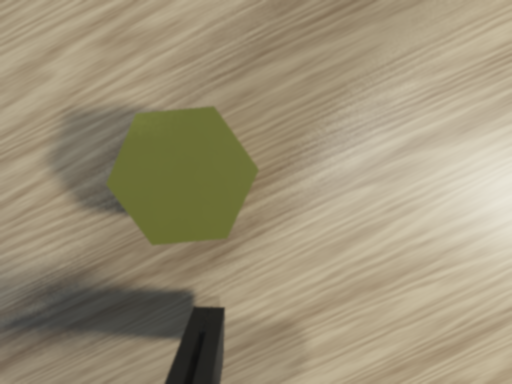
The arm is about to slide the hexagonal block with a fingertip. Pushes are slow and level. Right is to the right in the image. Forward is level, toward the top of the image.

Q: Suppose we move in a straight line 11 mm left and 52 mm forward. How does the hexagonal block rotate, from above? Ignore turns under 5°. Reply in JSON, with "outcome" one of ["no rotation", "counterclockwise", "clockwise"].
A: {"outcome": "clockwise"}

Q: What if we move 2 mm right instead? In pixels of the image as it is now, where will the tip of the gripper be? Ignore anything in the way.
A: (213, 333)

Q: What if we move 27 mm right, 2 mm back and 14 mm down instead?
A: (274, 321)

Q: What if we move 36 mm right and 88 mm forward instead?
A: (301, 109)

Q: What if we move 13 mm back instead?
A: (209, 363)
